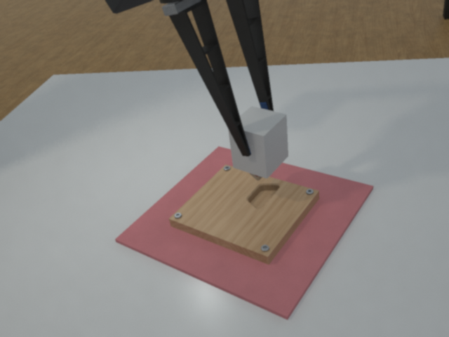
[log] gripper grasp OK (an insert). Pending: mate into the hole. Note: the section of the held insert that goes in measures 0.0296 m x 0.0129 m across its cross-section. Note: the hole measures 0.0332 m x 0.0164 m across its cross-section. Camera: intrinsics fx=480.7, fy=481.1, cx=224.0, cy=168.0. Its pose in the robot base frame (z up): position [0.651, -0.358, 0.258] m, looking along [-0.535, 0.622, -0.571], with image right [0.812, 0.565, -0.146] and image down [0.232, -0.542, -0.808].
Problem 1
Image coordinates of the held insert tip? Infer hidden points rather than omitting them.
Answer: (261,169)
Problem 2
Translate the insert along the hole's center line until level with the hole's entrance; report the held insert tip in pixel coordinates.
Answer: (264,191)
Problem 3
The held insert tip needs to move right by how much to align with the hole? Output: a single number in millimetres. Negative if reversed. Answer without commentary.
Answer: -2
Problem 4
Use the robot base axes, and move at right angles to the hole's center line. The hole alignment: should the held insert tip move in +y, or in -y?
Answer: -y
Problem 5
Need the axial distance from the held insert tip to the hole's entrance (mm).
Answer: 23
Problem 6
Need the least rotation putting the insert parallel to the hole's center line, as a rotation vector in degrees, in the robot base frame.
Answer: [0, -2, 0]
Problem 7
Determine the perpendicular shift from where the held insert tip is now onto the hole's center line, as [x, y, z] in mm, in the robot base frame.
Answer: [0.2, -3.9, 0.0]
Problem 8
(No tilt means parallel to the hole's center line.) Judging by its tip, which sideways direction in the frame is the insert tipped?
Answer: Left
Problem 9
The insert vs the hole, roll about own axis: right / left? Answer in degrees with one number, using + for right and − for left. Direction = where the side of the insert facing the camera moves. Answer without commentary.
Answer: -1
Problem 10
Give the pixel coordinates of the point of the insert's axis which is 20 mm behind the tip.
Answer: (259,148)
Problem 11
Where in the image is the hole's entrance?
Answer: (262,193)
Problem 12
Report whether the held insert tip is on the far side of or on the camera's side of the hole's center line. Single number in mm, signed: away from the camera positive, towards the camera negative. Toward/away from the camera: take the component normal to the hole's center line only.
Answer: 3
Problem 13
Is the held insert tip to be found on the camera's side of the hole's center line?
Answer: No
